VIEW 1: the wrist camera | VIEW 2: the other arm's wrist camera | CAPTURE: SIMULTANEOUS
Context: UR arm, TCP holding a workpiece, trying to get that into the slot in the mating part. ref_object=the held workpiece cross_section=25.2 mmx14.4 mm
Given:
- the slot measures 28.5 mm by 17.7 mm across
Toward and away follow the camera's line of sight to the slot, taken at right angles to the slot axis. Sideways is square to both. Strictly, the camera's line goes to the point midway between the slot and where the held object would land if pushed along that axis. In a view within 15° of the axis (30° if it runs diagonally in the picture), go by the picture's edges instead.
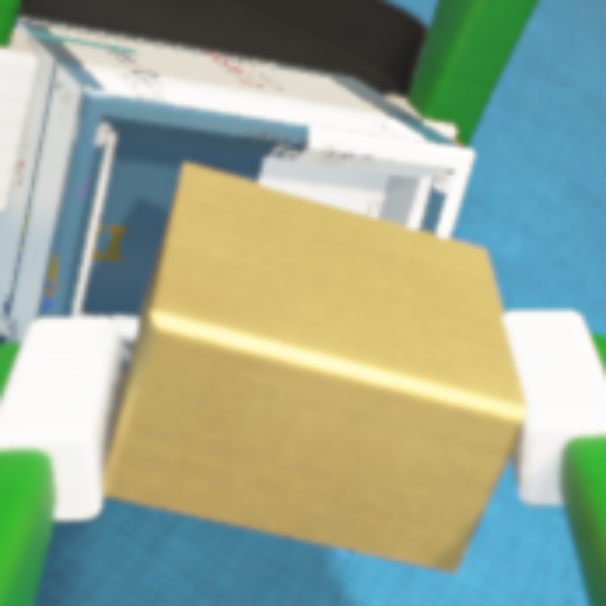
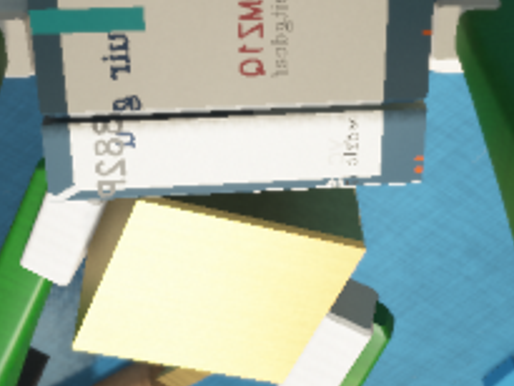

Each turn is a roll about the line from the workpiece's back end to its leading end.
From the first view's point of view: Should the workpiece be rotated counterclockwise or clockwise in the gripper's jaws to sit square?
counterclockwise

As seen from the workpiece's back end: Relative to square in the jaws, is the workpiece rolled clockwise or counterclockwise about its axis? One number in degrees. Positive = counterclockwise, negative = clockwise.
-18

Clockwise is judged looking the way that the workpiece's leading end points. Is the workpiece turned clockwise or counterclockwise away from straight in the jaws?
clockwise

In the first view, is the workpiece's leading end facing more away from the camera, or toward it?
away
